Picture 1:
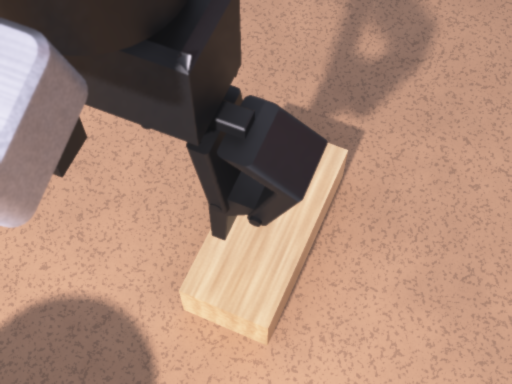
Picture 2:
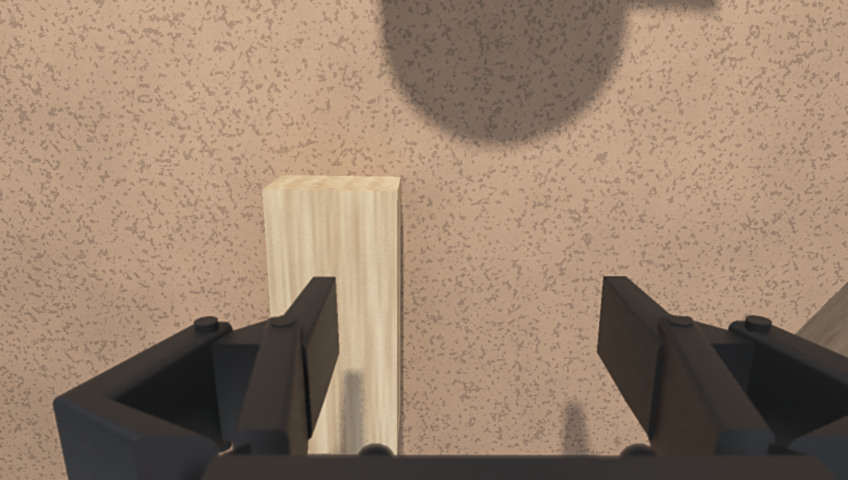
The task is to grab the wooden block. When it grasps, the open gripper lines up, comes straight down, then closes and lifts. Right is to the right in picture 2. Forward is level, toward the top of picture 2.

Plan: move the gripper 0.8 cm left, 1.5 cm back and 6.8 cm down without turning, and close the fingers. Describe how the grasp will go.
A finger hits the wooden block on the way in.

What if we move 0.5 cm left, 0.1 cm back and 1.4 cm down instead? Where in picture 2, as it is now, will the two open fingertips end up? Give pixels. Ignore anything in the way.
(325, 299) and (566, 298)

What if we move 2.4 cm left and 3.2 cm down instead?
(273, 273) and (491, 273)
